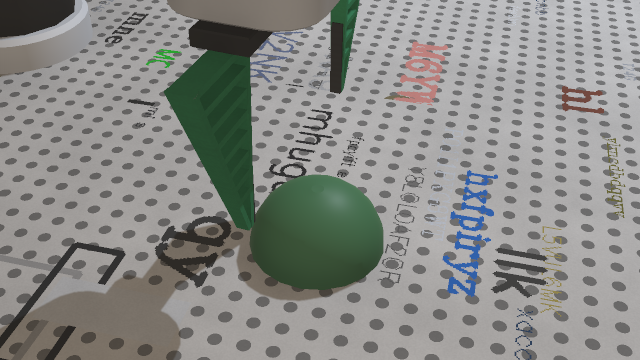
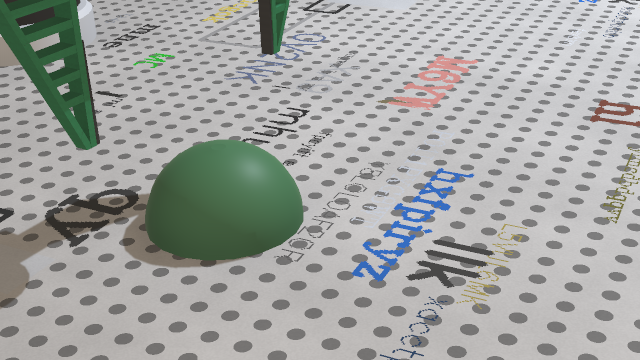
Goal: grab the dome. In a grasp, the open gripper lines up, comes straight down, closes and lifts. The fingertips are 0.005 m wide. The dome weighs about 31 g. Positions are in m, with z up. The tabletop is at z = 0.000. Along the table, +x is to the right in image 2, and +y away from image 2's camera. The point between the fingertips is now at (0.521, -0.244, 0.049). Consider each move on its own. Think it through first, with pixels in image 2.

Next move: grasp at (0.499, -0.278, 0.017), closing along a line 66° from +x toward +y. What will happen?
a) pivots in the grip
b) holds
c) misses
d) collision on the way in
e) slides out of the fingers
Open fingertips: (27, 300) and (193, 167)
Their height above the table: 0.017 m
Way in: a finger hits the dome at (196, 145).
Answer: d

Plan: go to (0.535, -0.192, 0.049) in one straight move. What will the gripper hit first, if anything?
Path of the gripper's tip: (190, 93) to (241, 44)
Height above the table: 0.049 m to 0.049 m
Nothing is in the way.
Answer: Nothing
